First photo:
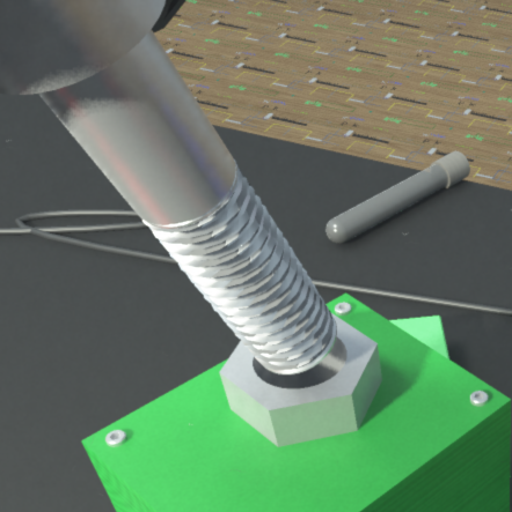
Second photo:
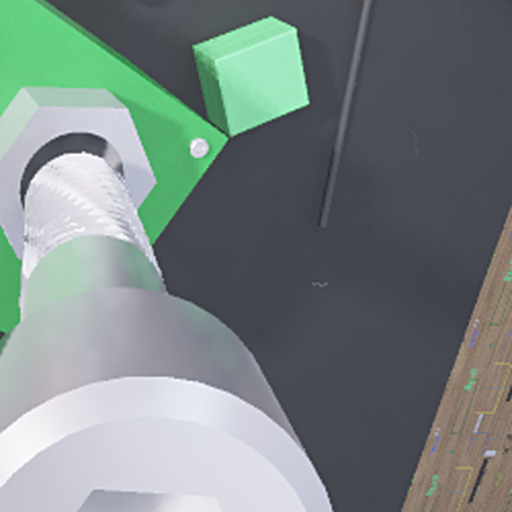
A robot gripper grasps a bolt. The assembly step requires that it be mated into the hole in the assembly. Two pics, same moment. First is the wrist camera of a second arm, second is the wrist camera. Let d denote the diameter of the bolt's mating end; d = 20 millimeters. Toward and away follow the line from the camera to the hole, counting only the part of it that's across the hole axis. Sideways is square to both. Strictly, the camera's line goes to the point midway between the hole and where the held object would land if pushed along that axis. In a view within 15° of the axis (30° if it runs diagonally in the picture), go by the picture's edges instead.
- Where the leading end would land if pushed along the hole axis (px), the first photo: (302, 361)
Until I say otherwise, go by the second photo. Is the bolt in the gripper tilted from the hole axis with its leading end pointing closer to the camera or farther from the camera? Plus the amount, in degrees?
17.9 degrees farther
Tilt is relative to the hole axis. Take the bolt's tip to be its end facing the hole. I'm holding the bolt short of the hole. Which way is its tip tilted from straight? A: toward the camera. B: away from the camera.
B
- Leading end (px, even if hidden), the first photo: (297, 339)
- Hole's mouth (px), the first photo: (300, 357)
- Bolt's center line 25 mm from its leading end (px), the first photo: (246, 269)
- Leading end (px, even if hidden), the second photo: (77, 202)
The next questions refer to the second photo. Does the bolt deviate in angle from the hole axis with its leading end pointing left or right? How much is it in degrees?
7.2 degrees right
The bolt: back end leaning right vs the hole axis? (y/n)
No
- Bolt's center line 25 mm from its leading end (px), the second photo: (84, 247)
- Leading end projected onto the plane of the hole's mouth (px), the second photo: (66, 188)
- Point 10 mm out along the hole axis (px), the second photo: (90, 206)
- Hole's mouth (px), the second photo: (72, 183)
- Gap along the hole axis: 6.6 mm
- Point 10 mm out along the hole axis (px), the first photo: (293, 324)
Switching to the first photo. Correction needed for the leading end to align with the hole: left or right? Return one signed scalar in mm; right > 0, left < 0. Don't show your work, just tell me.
-0.2
